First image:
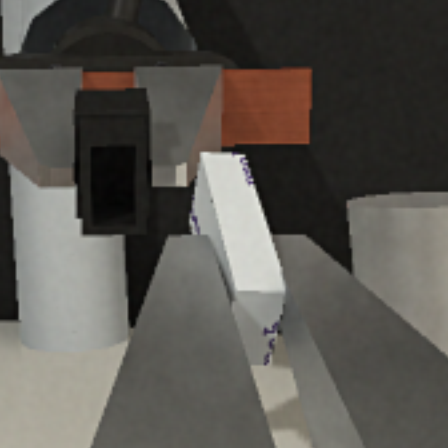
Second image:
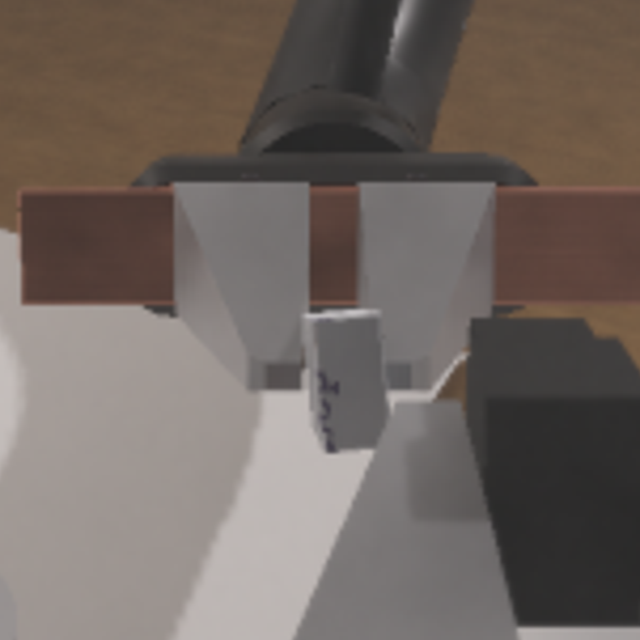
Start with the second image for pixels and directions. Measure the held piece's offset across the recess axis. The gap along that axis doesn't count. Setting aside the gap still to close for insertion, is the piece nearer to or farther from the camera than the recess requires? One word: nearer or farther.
nearer
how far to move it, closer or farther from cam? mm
farther, 5.8 mm
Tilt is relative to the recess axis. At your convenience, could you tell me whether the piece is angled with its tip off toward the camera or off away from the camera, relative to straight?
Toward
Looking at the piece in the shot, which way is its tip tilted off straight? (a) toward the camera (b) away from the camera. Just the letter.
a
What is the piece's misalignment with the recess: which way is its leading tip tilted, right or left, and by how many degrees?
Right, 6 degrees
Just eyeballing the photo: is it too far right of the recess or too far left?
It's too far left.
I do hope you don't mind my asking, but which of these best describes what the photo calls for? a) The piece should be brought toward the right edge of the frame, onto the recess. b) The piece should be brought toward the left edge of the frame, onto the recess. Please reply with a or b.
a
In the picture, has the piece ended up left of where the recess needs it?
Yes
